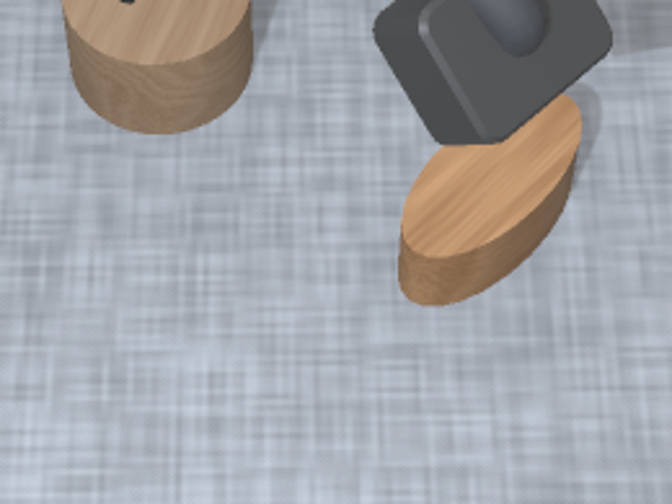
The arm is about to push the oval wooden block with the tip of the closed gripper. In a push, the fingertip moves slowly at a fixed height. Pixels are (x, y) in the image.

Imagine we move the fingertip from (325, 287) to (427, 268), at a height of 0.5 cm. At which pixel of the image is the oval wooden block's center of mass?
(489, 198)

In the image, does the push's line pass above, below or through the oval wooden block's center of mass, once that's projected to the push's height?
Below it

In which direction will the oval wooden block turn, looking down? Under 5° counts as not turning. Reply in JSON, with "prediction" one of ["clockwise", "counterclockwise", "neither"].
{"prediction": "counterclockwise"}
